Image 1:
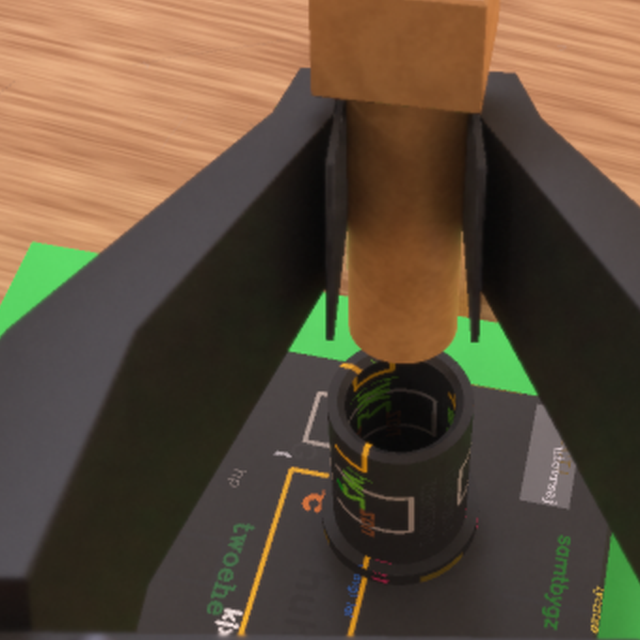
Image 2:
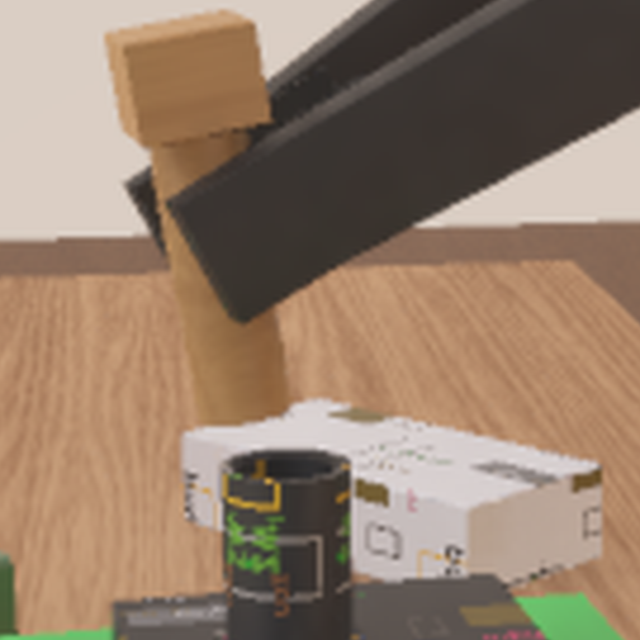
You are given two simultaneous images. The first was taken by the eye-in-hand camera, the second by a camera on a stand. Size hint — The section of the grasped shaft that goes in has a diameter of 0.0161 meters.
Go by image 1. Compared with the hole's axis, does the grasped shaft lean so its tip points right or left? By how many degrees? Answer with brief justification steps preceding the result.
Tip at [402, 323]
50 mm back along its center line: [408, 43]
If it were straight, that would be at [404, 81]
The difference has a component of 4.3 px right
At about 8.03 px/mm, that's 4.3 / 8.03 = 0.5 mm
Its upper end leans asin(0.5 / 50) = 1° that way, so its tip points left
Answer: Left, 1 degree
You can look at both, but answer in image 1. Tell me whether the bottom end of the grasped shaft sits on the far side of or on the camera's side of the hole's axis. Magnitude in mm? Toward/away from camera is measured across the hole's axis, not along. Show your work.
Image 1: tip at [402, 323], hole at [400, 399]
Image 2: tip at [246, 411], hole at [285, 464]
Let g be the gap along the axis, d the offset away from image 1's camera, and s the offset to the right in image 1
s ≈ 0.3 mm
In image 1 it looks 11.1 mm out along the axis: 0.55 g + 0.84 d = 11.1
In image 2 it looks 9.0 mm out along the axis: 0.96 g - 0.1 d + 0.25 s = 9.0
Solving: g = 10.0 mm, d = 6.7 mm
Answer: Far side, 6.7 mm
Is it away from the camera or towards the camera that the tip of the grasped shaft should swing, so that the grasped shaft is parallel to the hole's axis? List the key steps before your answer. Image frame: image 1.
If it were straight, the grasped shaft would be seen about 36° from end-on
It's seen about 45° from end-on
Its upper end leans 45 - 36 = 9° away from the camera, so its tip points towards the camera
Answer: Away
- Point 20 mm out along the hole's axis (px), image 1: [401, 320]
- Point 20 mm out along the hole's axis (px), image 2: [283, 348]
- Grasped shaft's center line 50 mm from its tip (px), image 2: [192, 113]
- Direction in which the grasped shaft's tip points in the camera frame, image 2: [0.16, 0.93, 0.34]
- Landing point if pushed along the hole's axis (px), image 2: [247, 468]
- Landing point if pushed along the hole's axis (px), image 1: [402, 362]
